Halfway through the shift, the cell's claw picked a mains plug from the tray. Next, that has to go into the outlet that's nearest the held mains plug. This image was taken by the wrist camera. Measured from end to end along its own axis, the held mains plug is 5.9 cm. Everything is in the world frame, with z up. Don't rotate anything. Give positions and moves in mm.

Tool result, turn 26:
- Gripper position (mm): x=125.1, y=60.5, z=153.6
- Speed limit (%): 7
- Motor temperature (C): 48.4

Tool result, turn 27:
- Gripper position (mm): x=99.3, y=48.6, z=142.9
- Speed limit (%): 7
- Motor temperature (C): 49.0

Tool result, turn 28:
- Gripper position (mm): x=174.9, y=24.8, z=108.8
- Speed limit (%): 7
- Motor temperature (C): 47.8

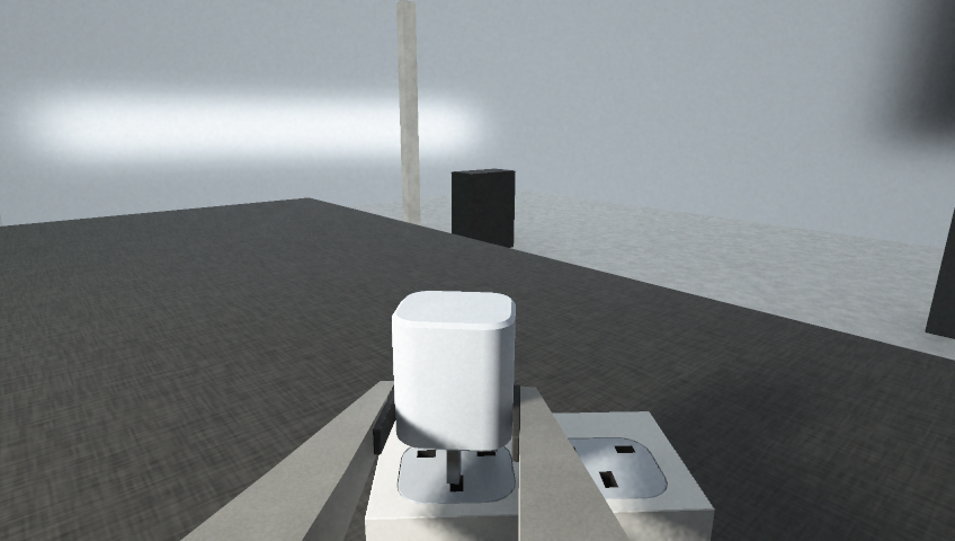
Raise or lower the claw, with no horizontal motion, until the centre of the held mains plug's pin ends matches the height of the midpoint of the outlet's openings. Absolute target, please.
x=174.9, y=24.8, z=106.6
